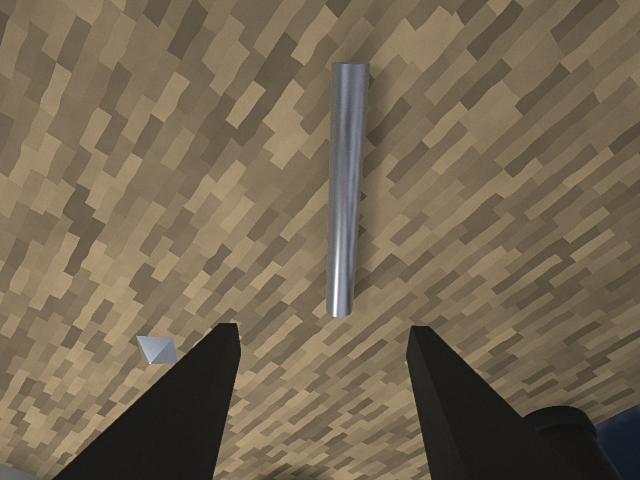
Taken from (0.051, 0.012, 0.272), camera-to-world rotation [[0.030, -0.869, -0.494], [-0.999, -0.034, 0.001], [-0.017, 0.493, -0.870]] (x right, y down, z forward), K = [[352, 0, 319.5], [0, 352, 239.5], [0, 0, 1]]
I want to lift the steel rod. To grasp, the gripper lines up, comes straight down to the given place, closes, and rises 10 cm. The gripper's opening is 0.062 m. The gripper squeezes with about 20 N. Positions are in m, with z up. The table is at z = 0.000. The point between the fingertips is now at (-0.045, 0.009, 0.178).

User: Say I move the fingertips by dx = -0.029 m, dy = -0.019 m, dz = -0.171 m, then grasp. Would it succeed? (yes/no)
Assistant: yes

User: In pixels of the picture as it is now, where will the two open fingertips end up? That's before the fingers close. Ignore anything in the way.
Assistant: (309, 212) and (384, 213)

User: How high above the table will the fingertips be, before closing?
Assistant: 0.007 m

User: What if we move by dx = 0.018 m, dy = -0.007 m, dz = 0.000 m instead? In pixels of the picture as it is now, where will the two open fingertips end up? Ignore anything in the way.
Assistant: (254, 299) and (436, 301)

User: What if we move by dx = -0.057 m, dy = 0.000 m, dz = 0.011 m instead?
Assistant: (245, 455) and (392, 458)

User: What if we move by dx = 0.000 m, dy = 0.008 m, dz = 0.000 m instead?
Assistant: (217, 337) and (386, 339)

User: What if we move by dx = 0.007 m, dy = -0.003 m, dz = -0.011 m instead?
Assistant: (251, 302) and (412, 305)
